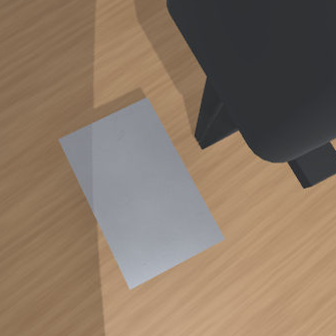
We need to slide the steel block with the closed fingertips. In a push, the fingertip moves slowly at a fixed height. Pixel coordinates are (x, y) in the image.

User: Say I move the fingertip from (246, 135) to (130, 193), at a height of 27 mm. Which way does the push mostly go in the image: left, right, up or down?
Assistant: left

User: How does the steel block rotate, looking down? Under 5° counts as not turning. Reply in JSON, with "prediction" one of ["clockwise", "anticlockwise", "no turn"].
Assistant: {"prediction": "no turn"}
